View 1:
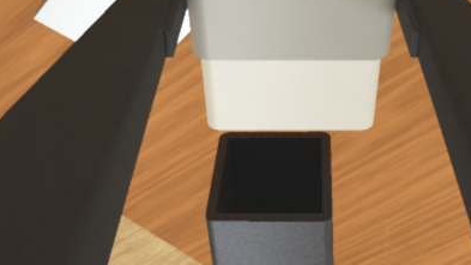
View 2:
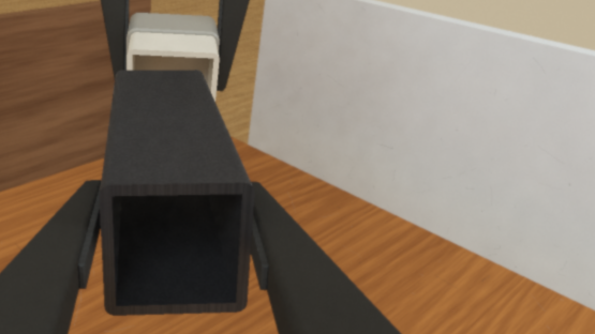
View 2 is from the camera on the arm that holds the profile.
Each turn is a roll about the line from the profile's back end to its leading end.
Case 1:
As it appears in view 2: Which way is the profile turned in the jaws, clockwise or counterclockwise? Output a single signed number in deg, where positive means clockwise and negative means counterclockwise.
0
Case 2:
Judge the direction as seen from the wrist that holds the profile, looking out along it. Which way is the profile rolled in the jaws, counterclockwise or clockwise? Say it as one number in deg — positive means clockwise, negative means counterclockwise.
0
